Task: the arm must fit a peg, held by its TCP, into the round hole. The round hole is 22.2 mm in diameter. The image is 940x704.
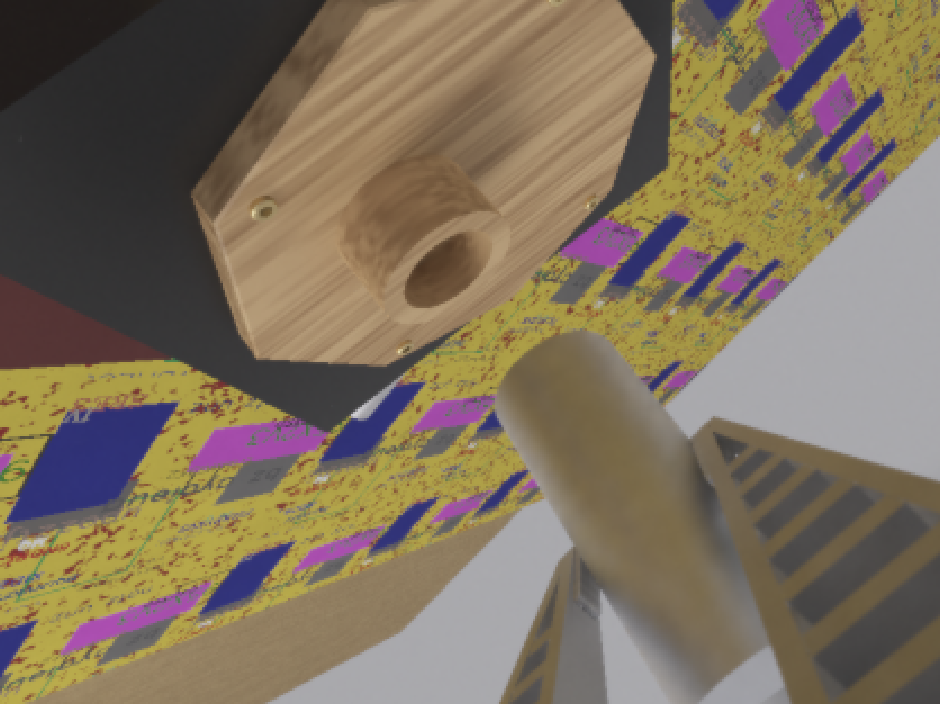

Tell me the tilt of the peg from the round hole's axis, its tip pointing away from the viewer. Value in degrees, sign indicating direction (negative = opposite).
22
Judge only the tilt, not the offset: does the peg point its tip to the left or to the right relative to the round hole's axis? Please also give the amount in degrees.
4 degrees right
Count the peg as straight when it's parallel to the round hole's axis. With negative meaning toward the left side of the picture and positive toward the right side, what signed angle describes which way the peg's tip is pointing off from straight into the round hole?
+4°
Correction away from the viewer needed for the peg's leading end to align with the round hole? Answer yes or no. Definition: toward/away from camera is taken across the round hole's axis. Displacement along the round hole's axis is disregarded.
yes
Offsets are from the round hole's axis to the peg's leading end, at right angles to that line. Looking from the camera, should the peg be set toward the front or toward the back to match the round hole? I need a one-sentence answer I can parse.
It should be set toward the back.
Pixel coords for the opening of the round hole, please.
(449, 270)
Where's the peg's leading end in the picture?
(557, 385)
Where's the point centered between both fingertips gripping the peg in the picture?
(643, 499)
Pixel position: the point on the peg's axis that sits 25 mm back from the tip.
(637, 499)
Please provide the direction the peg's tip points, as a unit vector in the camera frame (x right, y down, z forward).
[-0.48, -0.65, 0.59]
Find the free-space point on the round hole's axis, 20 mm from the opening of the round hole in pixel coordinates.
(506, 338)
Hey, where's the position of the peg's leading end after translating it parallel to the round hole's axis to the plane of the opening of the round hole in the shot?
(408, 208)
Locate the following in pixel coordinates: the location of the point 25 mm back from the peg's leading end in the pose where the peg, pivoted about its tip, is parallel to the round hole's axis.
(658, 505)
